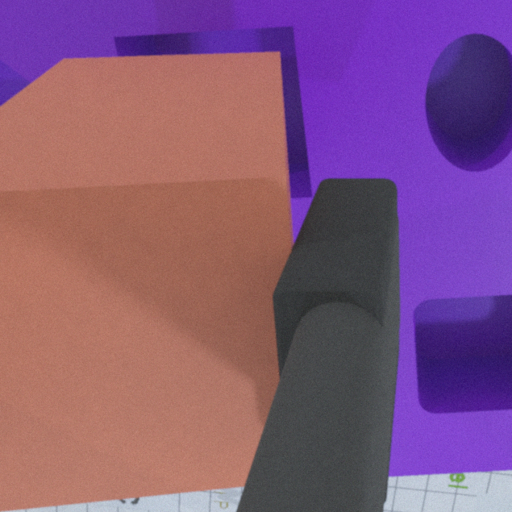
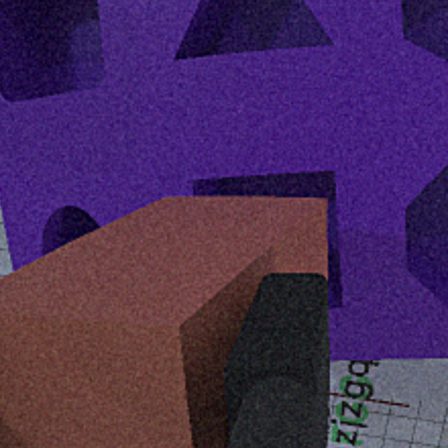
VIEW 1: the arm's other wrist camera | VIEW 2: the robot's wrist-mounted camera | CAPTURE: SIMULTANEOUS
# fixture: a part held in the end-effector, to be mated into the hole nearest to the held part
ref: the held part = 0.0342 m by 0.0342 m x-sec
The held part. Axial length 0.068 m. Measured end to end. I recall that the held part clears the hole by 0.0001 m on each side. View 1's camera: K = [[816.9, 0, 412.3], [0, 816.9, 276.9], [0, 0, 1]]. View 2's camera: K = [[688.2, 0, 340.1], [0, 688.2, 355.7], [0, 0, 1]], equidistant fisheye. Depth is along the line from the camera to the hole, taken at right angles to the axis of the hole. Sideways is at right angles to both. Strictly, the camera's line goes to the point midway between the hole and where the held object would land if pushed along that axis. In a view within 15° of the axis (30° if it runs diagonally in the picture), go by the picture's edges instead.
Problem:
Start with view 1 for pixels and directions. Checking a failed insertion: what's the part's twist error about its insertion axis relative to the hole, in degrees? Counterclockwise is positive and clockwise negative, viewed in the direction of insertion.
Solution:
-2.9°

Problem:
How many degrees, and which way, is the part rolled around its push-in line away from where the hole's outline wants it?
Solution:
2.9° clockwise.

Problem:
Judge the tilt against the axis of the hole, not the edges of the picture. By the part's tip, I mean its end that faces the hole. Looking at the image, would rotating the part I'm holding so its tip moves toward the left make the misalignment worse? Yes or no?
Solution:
Yes
